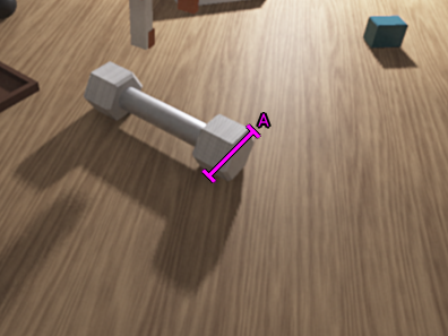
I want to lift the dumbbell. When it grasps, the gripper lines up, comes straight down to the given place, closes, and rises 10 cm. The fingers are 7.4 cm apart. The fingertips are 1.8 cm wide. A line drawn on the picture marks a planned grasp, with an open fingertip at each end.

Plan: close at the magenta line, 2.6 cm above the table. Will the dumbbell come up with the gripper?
No
